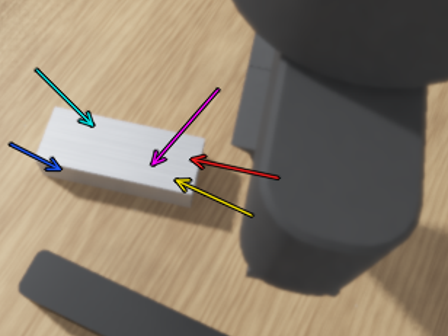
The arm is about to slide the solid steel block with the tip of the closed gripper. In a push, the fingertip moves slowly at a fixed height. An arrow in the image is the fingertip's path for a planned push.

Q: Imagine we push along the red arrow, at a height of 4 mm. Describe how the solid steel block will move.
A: It slides along with almost no turn.
